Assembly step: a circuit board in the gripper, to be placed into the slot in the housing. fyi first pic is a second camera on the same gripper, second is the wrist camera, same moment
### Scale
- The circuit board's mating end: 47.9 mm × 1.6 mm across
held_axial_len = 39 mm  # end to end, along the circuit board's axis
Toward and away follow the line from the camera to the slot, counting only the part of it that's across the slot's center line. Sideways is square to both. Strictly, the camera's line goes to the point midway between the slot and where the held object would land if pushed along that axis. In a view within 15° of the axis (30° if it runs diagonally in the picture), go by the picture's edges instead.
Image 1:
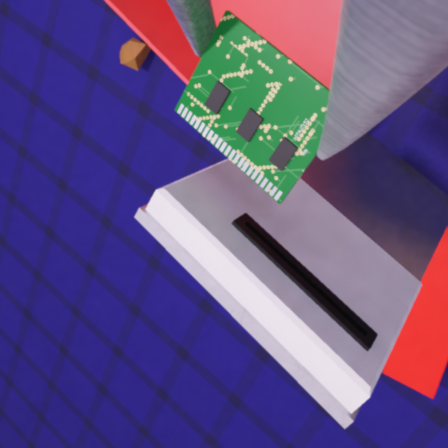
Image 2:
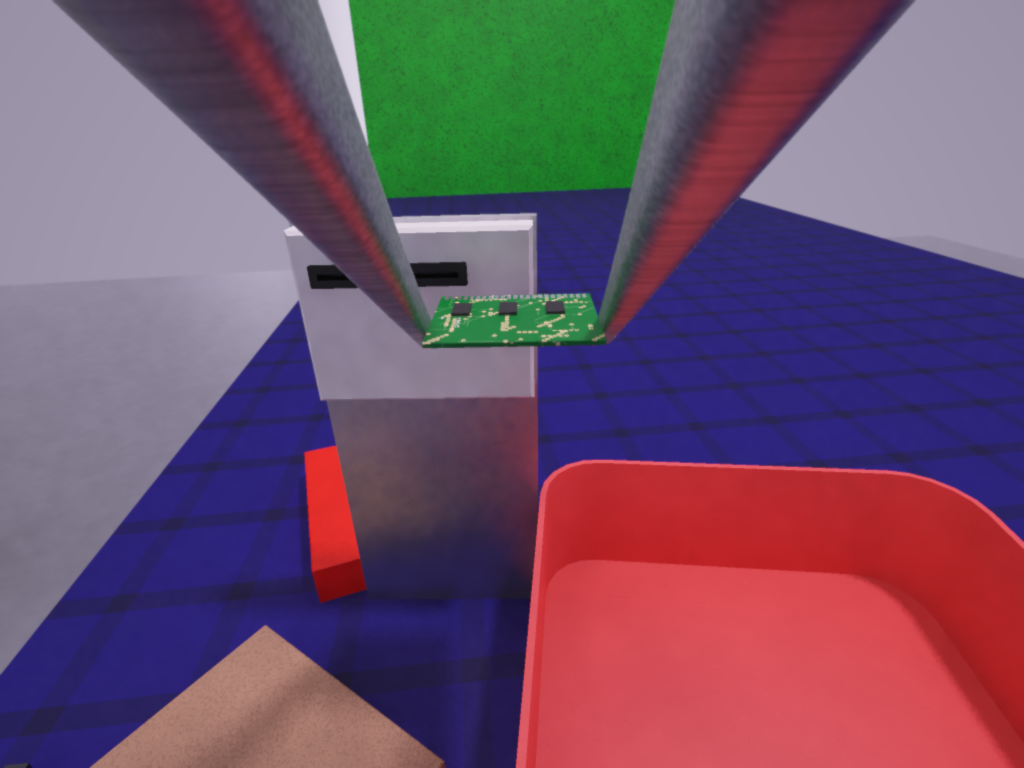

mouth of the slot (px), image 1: (303,276)
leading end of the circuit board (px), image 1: (226,155)
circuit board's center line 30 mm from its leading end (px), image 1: (271,81)
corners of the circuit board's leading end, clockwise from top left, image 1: (175,111), (178,110), (280,202), (278,203)
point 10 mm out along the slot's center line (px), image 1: (321,254)
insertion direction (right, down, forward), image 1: [-0.48, 0.75, 0.46]
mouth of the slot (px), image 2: (387,276)
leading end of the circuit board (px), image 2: (515,297)
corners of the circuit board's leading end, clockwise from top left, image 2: (443,296), (587,293), (587,298), (443,301)
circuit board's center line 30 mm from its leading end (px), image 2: (514,331)
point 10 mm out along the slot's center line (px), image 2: (380,284)
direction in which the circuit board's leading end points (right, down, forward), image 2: [0.02, -0.46, 0.89]
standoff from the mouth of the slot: 10.6 mm
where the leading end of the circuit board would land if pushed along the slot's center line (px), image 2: (515,287)
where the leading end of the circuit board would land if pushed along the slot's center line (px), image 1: (212,178)
